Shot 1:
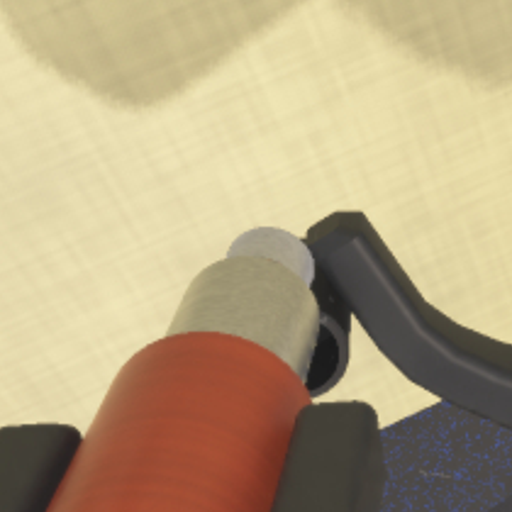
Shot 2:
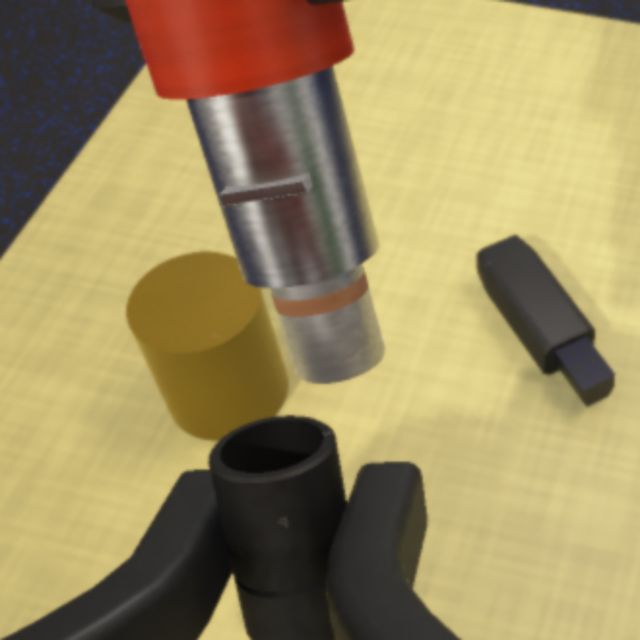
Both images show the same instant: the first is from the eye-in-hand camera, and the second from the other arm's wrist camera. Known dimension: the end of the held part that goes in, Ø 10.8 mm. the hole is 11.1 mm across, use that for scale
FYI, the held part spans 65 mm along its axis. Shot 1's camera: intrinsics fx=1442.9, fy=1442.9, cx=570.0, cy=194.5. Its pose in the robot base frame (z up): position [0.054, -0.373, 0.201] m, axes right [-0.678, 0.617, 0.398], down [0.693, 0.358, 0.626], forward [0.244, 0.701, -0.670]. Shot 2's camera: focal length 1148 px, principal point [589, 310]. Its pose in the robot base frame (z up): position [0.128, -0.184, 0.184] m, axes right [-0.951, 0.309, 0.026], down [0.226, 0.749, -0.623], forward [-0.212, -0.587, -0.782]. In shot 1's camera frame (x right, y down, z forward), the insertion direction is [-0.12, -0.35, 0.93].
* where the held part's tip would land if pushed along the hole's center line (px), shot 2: [345, 385]
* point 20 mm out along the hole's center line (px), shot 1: [286, 433]
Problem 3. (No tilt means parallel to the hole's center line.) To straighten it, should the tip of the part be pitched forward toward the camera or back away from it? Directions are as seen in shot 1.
The tip should be pitched back away from the camera.
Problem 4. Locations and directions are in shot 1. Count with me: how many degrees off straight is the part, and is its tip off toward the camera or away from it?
4.2 degrees, toward the camera.
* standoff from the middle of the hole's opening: 3.1 mm
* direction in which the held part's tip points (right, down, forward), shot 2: [0.17, 0.90, 0.41]
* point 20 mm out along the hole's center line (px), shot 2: [239, 277]
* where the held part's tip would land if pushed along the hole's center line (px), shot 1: [272, 254]
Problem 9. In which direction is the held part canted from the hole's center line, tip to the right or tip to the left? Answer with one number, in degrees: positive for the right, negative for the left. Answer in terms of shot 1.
5.1
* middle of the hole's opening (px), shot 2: [272, 445]
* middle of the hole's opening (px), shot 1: [295, 355]
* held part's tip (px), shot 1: [270, 264]
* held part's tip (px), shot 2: [341, 362]
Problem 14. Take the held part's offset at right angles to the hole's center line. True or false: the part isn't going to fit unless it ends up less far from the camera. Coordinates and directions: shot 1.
False
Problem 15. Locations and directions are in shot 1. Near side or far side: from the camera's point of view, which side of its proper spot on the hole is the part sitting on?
Near side
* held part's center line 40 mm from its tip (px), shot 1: [202, 449]
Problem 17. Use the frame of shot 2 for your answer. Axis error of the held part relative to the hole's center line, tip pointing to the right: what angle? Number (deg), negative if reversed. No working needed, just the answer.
6.3
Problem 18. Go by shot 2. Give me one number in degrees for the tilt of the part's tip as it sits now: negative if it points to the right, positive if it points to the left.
-6.3°
